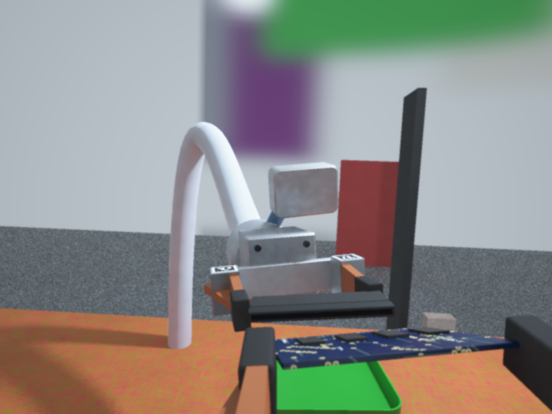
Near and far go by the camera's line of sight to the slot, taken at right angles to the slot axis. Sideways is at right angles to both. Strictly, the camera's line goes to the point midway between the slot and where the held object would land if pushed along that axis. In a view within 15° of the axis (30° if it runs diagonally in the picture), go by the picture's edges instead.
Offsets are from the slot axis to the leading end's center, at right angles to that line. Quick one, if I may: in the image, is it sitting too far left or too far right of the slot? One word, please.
right
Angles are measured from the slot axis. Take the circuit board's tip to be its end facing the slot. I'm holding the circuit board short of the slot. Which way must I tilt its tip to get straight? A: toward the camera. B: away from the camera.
A
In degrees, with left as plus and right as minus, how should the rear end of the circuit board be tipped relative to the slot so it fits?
+13°
